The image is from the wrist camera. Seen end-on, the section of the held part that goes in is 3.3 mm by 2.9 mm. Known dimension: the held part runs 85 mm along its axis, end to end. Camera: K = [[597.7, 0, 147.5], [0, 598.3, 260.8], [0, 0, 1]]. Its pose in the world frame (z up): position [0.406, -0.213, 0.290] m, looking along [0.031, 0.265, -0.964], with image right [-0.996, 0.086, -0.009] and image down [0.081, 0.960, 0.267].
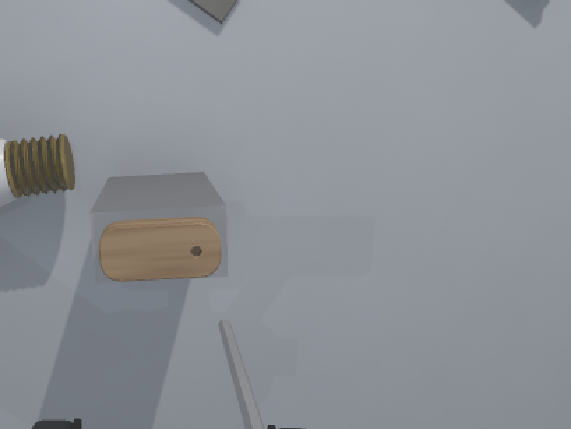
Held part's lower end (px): (224, 324)
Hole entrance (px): (196, 251)
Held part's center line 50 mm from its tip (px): (250, 412)
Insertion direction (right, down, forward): [0.01, -0.27, 0.96]
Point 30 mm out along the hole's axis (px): (203, 279)
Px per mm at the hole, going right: 3.1
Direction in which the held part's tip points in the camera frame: [0.03, -0.21, 0.98]
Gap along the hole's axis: 42.6 mm
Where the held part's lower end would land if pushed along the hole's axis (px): (209, 276)
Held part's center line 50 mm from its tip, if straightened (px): (256, 426)
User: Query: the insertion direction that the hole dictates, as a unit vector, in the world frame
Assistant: [0.00, 0.00, -1.00]
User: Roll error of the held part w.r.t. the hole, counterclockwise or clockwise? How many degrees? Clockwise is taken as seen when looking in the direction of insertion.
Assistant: Hard to tell from this view: somewhere between 13° clockwise and 20° counterclockwise. A closer look or another angle would help.
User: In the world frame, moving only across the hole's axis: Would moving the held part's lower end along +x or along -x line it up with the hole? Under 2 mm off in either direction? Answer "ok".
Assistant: +x
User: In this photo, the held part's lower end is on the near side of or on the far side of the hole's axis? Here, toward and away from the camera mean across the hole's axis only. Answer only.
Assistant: Far side
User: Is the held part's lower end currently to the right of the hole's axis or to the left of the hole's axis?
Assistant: Right
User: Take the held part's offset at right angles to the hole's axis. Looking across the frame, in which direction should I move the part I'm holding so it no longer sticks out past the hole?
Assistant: To the left.
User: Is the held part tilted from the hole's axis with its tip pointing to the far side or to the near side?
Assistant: Far side
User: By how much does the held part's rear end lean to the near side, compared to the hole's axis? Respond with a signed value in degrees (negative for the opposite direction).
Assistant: 4
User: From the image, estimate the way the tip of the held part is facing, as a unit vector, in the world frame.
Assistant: [-0.02, 0.06, -1.00]
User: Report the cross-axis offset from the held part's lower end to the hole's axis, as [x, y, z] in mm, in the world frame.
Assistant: [3.8, -8.7, 0.0]
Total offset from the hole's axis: 9.5 mm
